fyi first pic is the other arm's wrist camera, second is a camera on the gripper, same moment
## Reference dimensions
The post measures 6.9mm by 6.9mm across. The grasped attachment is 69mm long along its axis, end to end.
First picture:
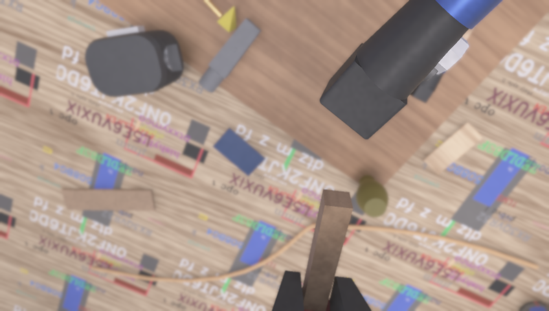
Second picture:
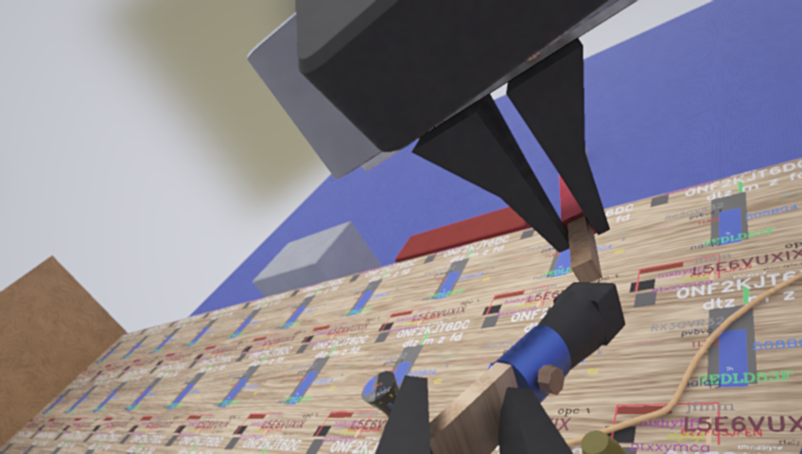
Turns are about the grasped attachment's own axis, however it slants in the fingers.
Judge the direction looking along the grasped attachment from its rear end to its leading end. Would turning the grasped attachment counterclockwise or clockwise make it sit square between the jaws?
clockwise
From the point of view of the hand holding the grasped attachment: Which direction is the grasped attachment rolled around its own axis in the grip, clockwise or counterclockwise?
counterclockwise
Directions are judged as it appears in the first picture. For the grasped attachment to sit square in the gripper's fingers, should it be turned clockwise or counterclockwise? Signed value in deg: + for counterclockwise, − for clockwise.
-33
